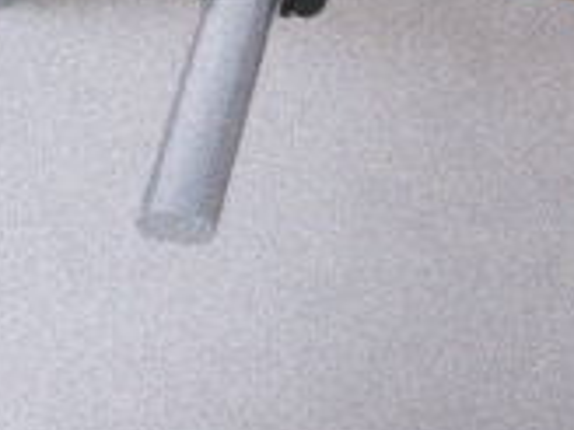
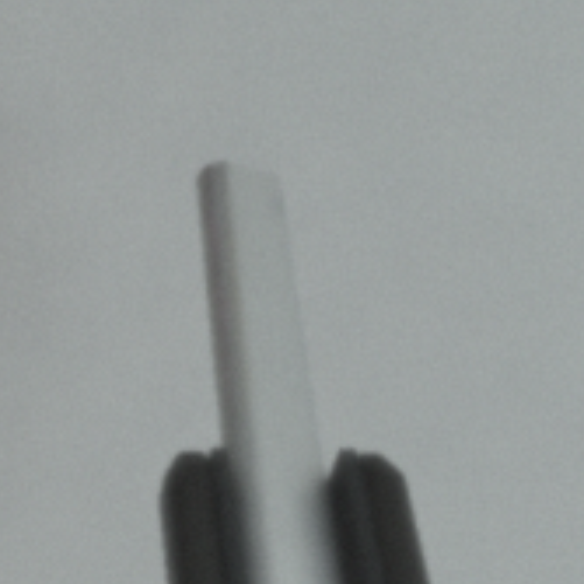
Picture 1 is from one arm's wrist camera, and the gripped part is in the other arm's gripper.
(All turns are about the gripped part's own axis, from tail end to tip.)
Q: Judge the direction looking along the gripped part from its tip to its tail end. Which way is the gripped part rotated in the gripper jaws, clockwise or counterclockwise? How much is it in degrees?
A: counterclockwise, 14 deg
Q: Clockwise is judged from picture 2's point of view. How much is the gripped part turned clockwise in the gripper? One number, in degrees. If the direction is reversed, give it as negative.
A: 14
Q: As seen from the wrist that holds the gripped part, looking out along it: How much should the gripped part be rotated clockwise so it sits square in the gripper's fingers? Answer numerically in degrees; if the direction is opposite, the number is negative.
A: -14
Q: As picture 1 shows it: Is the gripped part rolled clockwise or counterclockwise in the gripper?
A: counterclockwise
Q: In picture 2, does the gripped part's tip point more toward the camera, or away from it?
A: away
